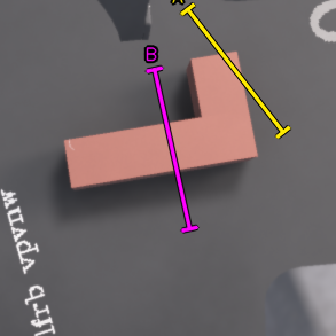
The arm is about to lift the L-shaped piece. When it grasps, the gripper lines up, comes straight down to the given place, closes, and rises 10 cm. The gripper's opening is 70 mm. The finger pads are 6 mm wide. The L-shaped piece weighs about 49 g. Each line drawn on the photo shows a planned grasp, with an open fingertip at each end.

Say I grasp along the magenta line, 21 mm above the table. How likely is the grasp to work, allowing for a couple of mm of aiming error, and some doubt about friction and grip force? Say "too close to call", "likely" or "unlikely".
likely
